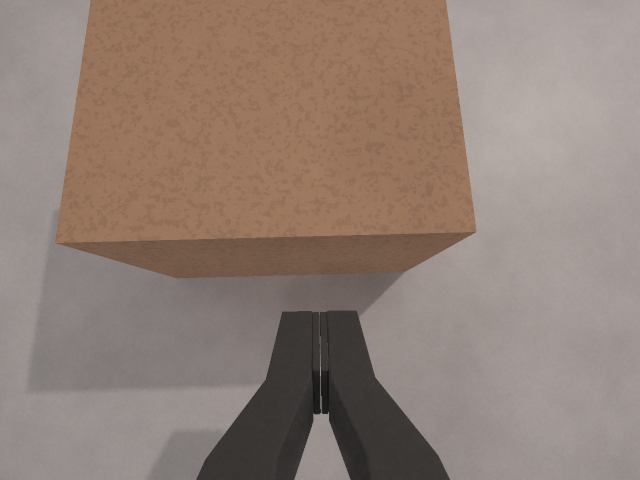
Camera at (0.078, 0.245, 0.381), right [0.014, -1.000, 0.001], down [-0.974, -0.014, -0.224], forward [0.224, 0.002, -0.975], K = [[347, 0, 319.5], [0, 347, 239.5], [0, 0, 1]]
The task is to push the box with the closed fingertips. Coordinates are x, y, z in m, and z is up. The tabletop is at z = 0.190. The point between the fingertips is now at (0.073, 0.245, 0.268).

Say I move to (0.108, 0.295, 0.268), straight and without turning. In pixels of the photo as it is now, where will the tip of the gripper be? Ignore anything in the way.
(170, 224)

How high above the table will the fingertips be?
0.078 m

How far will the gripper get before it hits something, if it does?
About 0.037 m
